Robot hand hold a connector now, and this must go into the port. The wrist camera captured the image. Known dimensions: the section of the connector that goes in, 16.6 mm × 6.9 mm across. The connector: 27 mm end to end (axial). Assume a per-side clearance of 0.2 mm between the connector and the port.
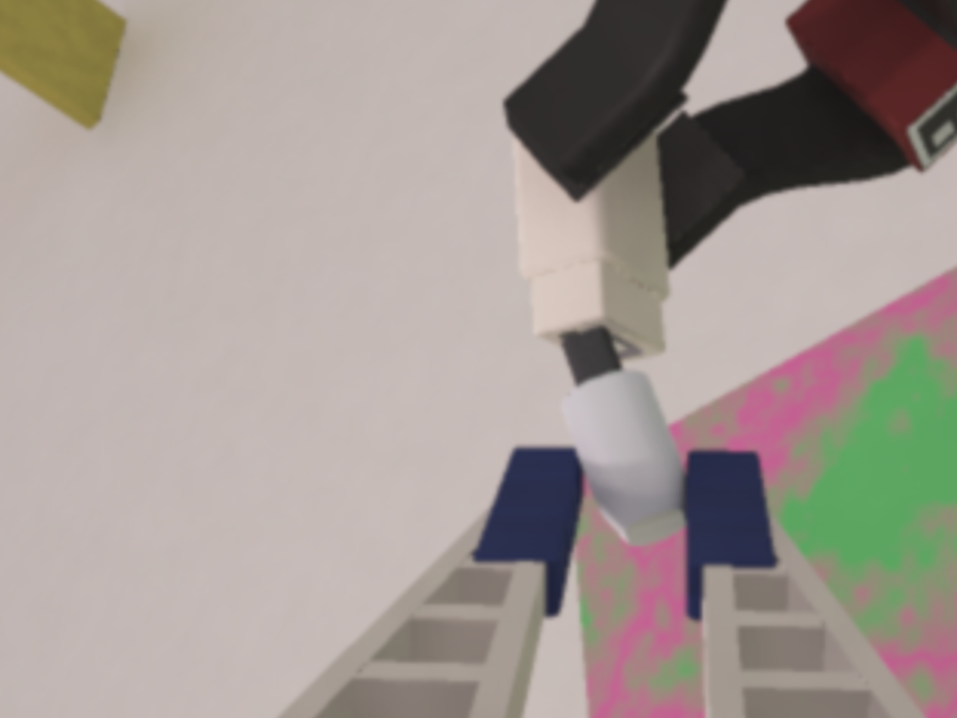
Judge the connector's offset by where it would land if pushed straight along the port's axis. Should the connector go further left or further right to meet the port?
right
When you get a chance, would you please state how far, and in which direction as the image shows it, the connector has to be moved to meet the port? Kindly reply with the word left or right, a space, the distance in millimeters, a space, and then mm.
right 1.8 mm
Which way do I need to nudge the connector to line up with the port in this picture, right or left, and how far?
Right, 1.8 mm
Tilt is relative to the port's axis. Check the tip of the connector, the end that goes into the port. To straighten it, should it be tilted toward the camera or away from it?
Toward the camera
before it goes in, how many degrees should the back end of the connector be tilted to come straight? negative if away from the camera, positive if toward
-7°
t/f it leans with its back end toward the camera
true
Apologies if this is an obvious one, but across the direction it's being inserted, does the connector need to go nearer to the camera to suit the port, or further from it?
further
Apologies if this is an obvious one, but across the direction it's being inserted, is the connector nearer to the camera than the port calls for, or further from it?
nearer
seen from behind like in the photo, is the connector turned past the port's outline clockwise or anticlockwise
clockwise
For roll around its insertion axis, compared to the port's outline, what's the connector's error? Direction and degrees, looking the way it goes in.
Clockwise 21°
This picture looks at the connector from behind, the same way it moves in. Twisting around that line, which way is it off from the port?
Clockwise.
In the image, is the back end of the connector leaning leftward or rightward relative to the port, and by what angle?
Rightward, 15°
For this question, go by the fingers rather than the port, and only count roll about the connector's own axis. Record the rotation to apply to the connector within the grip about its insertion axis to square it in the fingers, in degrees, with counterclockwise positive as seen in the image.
-5°
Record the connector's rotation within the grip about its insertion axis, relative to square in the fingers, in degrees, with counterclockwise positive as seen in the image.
+5°
